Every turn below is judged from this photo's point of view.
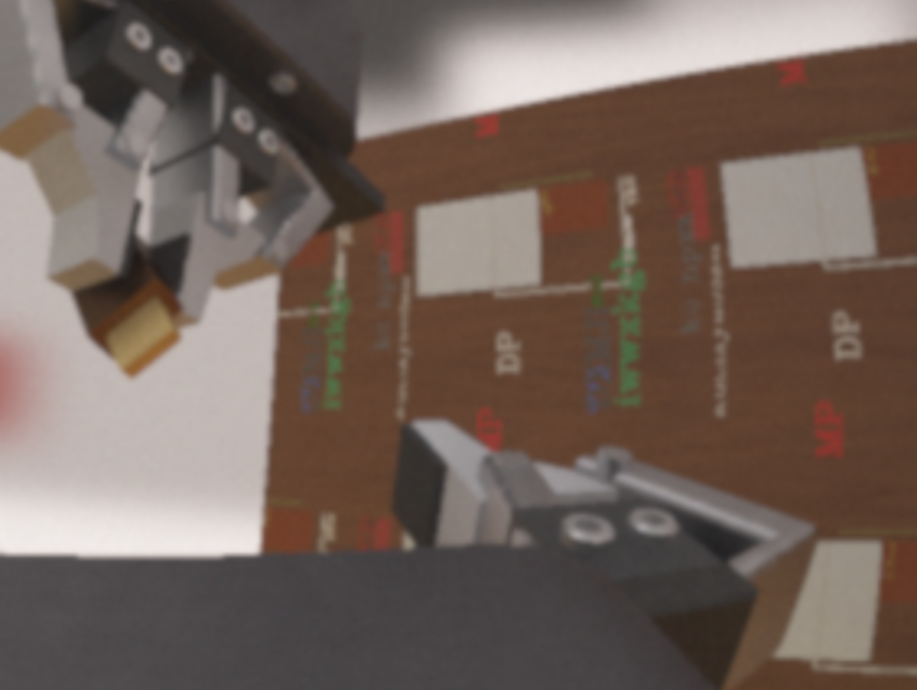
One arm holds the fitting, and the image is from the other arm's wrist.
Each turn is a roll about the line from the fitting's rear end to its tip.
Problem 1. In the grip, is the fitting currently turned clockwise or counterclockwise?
Clockwise
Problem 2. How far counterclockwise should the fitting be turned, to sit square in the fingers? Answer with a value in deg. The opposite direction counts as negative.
12
